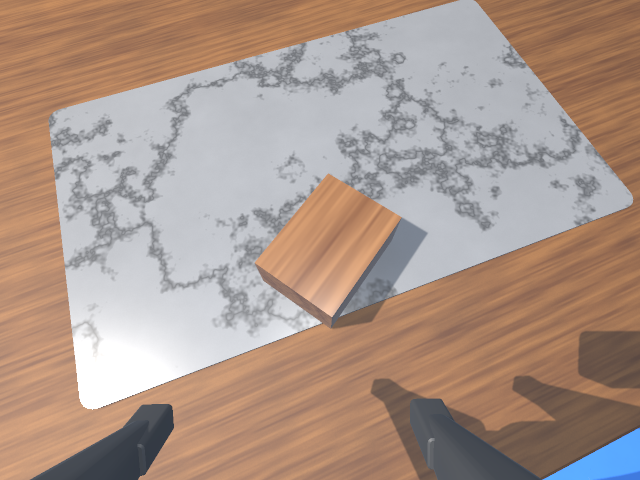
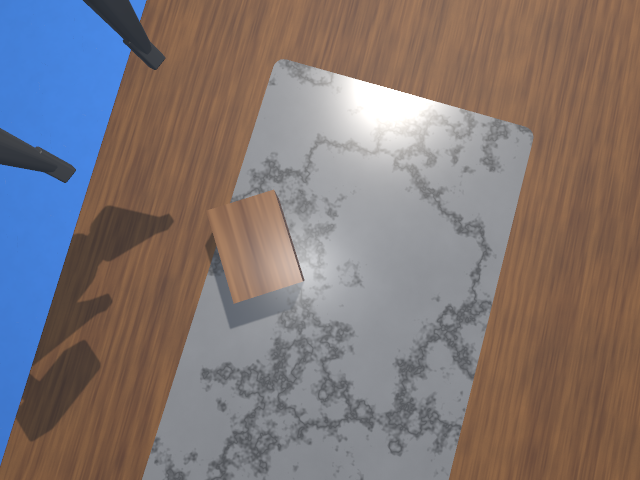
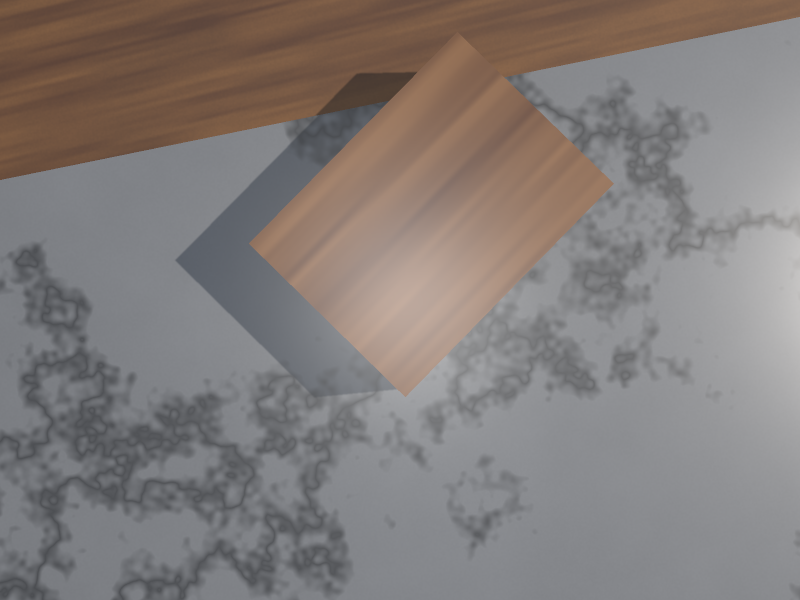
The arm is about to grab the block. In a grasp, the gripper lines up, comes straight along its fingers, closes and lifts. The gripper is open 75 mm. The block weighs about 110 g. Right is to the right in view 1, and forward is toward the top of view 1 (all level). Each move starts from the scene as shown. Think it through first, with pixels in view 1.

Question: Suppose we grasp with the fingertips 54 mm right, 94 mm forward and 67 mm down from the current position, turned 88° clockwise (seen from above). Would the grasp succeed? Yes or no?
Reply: Open fingertips: [390, 176] and [409, 295]
Their height above the table: 61 mm
Way in: clear.
Between the pads: nothing. They close 40 mm to the side of it.
Answer: No

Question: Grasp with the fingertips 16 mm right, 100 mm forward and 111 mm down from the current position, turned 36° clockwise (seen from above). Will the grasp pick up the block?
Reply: Open fingertips: [288, 222] and [377, 280]
Their height above the table: 17 mm
Way in: clear.
The fingers overlap it by 28 mm from their tips.
Width at the pads: 58 mm
Once gripped, the pads press on it head-on.
Weight: about 110 g
Center of mass: [329, 250]
The pads can hold that.
Answer: Yes.

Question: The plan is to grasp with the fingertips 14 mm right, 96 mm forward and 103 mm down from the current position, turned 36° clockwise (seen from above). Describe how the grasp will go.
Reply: Open fingertips: [284, 221] and [376, 281]
Their height above the table: 24 mm
Way in: clear.
The fingers overlap it by 19 mm from their tips.
Width at the pads: 58 mm
Once gripped, the pads press on it head-on.
Weight: about 110 g
Center of mass: [329, 250]
The pads can hold that.
Answer: It's held firmly, and lifts cleanly.

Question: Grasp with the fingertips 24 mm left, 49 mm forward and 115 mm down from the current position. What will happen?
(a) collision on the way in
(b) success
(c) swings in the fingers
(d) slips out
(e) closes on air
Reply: Open fingertips: [213, 326] and [328, 324]
Their height above the table: 13 mm
Way in: a finger hits the block at [331, 322].
Answer: a

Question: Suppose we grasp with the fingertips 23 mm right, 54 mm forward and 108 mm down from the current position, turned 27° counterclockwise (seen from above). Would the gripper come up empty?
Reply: Open fingertips: [290, 343] and [392, 288]
Their height above the table: 19 mm
Way in: clear.
The fingers overlap it by 7 mm from their tips.
They meet a corner or a slope.
That's too steep for friction to hold.
Answer: Yes.

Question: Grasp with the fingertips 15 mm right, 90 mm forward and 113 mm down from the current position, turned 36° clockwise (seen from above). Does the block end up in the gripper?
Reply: Open fingertips: [285, 235] and [375, 294]
Their height above the table: 15 mm
Way in: clear.
The fingers overlap it by 30 mm from their tips.
Width at the pads: 58 mm
Once gripped, the pads press on it head-on.
Weight: about 110 g
Center of mass: [329, 250]
The pads can hold that.
Answer: Yes.

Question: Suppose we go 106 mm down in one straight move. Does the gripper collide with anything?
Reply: Path of the gripper's tip: [291, 414] to [305, 407]
Height above the table: 128 mm to 22 mm
Nothing is in the way.
Answer: No.

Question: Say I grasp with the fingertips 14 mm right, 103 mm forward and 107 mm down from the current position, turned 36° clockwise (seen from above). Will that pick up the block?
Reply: Open fingertips: [285, 216] and [374, 274]
Their height above the table: 20 mm
Way in: clear.
The fingers overlap it by 24 mm from their tips.
Width at the pads: 58 mm
Once gripped, the pads press on it head-on.
Weight: about 110 g
Center of mass: [329, 250]
The pads can hold that.
Answer: Yes.
